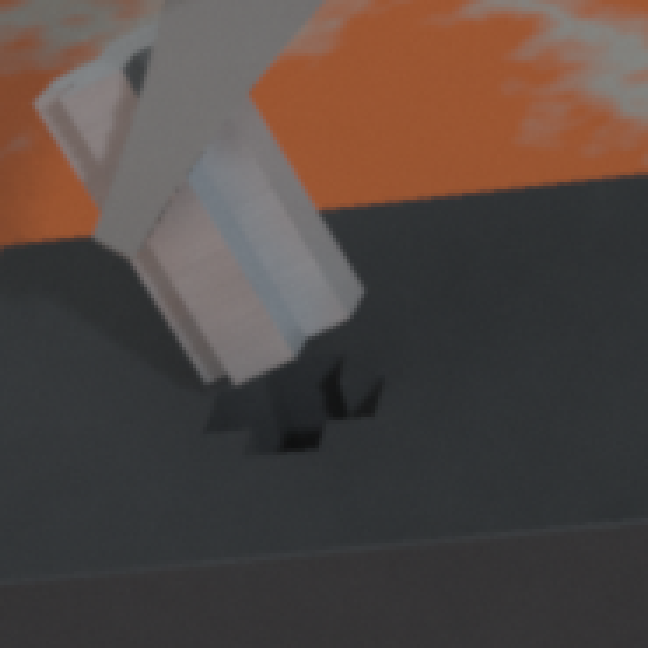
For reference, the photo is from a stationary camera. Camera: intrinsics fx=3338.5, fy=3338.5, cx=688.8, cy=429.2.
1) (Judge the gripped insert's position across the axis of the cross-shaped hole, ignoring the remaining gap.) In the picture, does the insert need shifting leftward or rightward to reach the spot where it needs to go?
It needs shifting leftward.
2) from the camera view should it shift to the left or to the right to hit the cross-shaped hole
to the left
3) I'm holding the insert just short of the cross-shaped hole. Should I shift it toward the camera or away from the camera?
I should shift it toward the camera.
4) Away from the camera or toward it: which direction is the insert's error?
Away from the camera.
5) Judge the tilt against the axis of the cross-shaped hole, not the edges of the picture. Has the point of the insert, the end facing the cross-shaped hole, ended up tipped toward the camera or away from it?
Toward the camera
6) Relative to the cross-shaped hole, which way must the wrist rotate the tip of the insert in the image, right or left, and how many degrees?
Left, 15 degrees
